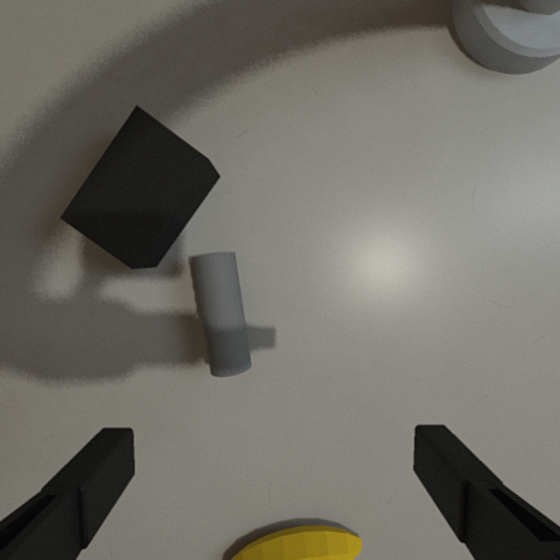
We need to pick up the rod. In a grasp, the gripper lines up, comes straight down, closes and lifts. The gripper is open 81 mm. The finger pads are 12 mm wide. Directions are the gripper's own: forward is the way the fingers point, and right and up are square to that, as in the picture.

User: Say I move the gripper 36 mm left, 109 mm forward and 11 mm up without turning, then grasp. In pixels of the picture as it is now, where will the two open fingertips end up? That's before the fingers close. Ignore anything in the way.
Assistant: (157, 327) and (281, 326)

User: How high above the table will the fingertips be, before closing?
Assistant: 14 mm

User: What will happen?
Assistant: It's held firmly, and lifts cleanly.
